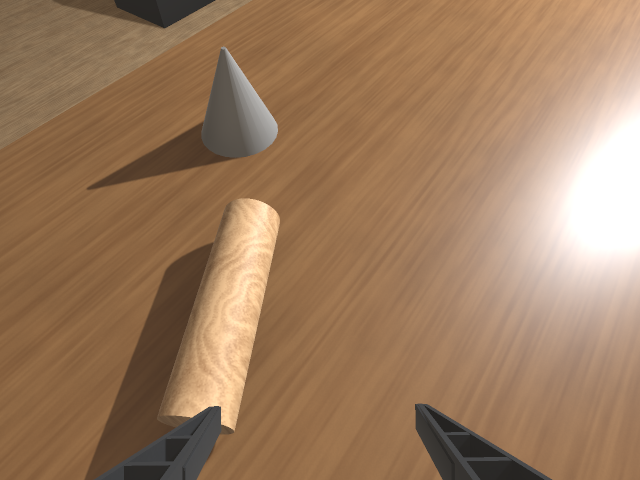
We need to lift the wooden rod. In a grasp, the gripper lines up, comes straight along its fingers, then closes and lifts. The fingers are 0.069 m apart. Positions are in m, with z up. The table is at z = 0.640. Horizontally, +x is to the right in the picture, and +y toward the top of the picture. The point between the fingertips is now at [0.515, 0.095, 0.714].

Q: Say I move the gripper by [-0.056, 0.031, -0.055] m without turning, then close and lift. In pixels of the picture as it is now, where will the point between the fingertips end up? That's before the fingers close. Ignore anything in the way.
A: [207, 376]

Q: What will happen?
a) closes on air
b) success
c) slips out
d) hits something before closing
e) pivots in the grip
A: b

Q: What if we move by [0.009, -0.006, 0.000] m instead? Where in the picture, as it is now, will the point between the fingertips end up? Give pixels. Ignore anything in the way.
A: [343, 436]

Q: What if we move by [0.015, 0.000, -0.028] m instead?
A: [354, 432]
